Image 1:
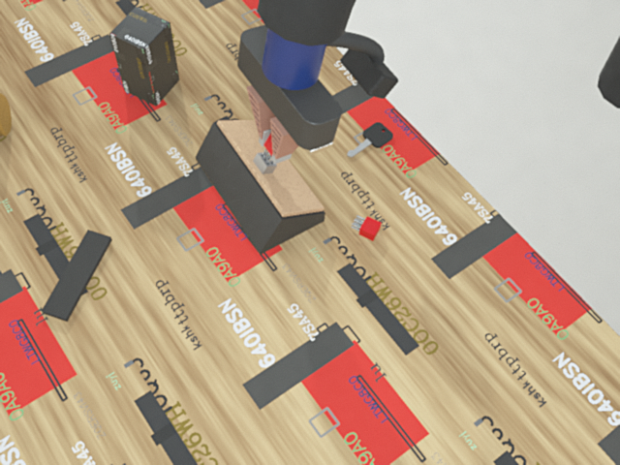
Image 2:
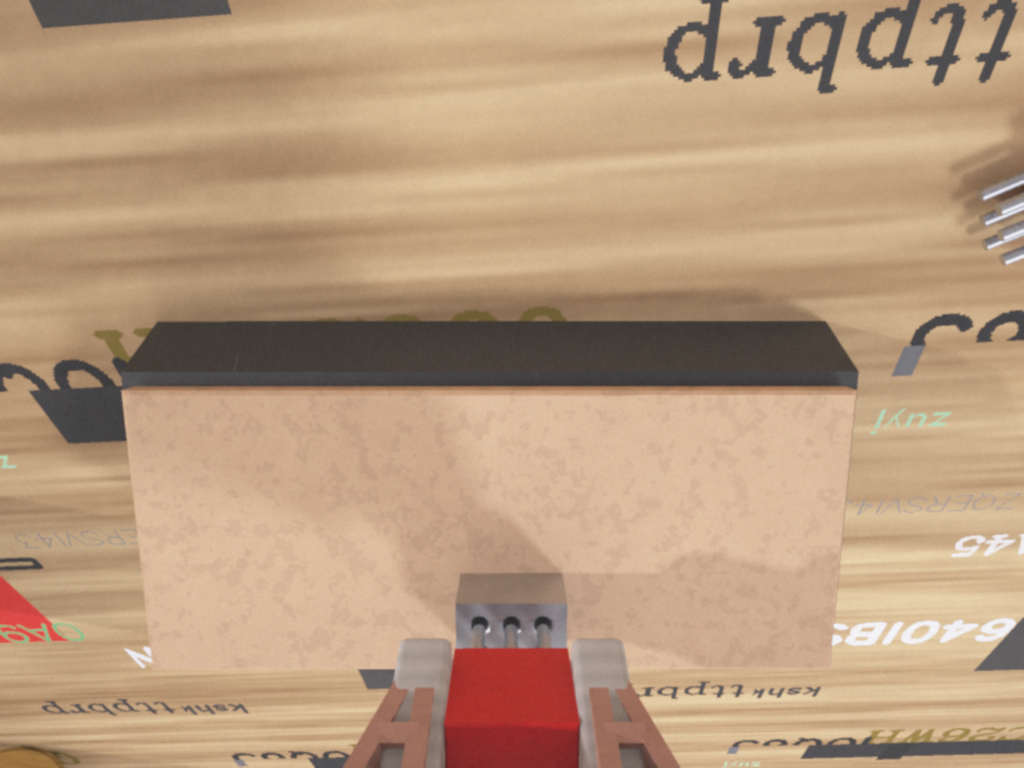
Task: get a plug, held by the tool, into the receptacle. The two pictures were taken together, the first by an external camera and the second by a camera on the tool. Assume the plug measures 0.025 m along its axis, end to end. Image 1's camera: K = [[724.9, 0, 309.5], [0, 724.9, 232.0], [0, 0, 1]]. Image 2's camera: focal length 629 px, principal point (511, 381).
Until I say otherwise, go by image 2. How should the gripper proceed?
It's lined up and straight, so push it straight in.
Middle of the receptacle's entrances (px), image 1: (267, 159)
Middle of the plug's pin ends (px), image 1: (268, 158)
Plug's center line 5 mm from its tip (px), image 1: (270, 154)
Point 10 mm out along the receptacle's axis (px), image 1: (272, 151)
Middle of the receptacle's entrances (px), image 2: (511, 640)
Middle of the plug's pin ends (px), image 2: (510, 644)
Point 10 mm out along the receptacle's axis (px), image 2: (511, 679)
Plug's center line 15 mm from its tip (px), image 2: (511, 709)
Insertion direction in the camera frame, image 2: [0.00, -0.18, 0.98]
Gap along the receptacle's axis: 1 mm
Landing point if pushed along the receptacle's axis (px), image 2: (510, 639)
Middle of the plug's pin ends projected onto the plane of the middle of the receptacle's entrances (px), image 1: (267, 159)
